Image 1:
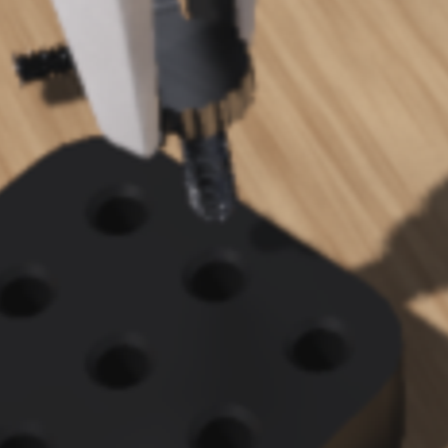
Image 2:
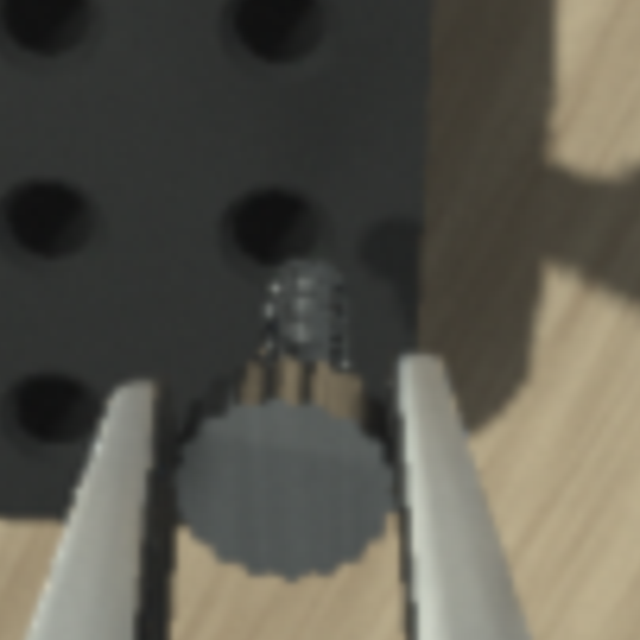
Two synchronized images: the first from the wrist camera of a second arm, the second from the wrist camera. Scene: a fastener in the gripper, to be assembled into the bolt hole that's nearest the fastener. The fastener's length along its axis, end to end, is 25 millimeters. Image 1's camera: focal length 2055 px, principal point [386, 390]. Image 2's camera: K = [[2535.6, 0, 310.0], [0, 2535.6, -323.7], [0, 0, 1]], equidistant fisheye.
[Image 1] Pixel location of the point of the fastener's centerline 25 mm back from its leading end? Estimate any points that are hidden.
[189, 64]

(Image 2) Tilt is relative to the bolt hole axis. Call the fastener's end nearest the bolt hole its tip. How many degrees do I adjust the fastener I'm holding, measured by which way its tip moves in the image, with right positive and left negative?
-2.2°

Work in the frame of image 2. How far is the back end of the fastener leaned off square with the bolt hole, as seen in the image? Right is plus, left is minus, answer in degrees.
-2.2°

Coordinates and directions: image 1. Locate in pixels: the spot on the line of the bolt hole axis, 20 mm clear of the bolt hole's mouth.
[200, 170]

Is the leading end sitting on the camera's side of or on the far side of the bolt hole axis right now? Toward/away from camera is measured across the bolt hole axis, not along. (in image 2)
camera's side

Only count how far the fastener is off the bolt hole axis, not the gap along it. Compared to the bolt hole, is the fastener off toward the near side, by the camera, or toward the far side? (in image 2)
Toward the near side, 1.5 mm.

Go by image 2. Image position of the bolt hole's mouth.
[276, 236]

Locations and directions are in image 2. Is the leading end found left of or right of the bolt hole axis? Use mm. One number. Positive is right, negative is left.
+2.7

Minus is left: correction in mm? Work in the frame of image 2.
-2.7 mm

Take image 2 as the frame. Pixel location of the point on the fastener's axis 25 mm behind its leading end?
[284, 490]

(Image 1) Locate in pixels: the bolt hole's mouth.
[216, 275]

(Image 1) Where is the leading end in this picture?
[215, 202]

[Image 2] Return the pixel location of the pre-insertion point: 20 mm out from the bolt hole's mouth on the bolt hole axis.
[265, 375]

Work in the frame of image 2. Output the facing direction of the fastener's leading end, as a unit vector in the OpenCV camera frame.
[0.06, -0.29, 0.96]

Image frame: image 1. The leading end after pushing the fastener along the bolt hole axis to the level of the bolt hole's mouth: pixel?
[223, 257]

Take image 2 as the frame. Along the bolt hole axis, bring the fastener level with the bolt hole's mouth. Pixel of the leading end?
[312, 222]

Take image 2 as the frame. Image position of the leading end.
[309, 292]
